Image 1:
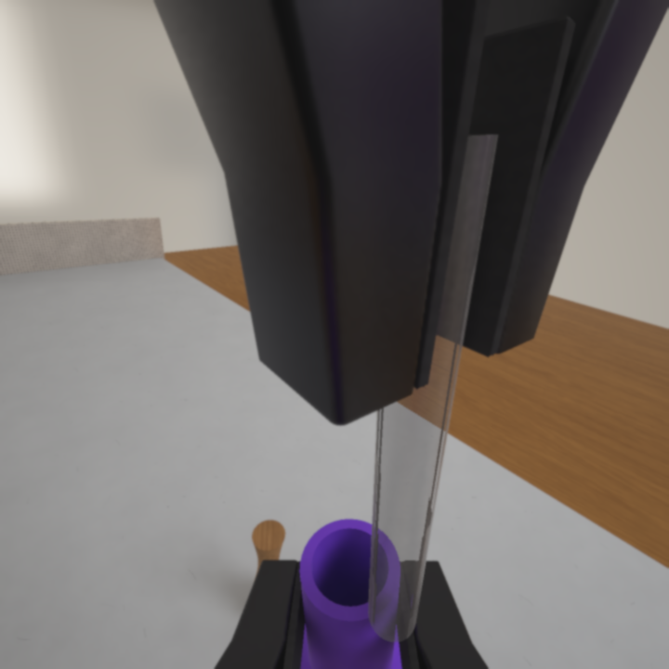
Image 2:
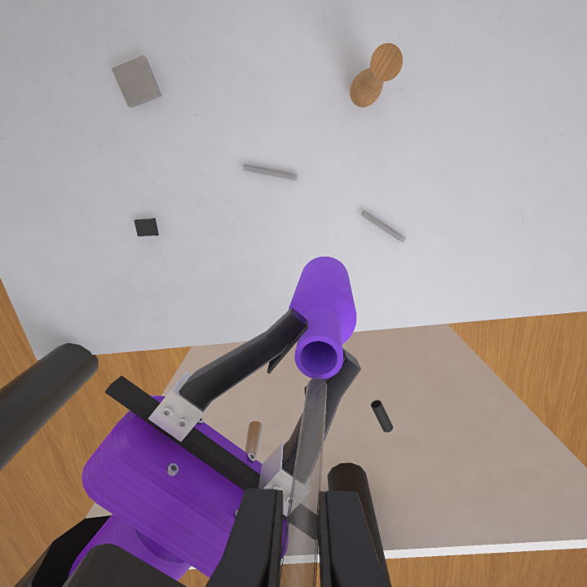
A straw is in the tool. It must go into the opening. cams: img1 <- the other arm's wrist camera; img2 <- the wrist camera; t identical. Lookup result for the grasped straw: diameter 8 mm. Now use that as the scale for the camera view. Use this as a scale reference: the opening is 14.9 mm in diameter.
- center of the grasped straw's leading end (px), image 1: (391, 613)
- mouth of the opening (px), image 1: (349, 563)
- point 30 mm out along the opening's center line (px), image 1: (348, 446)
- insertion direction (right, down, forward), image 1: [0.02, 0.90, 0.44]
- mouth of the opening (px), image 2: (318, 358)
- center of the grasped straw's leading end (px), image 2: (317, 385)
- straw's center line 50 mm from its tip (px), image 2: (304, 502)
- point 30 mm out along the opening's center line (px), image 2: (315, 405)
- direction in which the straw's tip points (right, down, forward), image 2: [0.12, -0.32, 0.94]
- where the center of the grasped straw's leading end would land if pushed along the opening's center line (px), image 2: (317, 383)
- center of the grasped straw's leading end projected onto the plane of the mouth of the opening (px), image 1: (391, 618)
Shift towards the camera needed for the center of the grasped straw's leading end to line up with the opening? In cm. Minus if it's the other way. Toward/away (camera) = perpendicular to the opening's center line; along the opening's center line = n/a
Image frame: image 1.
-0.9
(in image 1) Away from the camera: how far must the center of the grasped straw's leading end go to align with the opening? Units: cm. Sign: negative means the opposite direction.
0.9
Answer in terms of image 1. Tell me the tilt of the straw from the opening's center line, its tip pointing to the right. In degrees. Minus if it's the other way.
-1
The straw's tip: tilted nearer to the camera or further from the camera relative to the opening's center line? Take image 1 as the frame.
further
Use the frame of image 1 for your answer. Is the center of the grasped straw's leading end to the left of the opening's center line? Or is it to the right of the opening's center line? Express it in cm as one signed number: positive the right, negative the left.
0.8
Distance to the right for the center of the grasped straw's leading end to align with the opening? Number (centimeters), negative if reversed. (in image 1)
-0.8
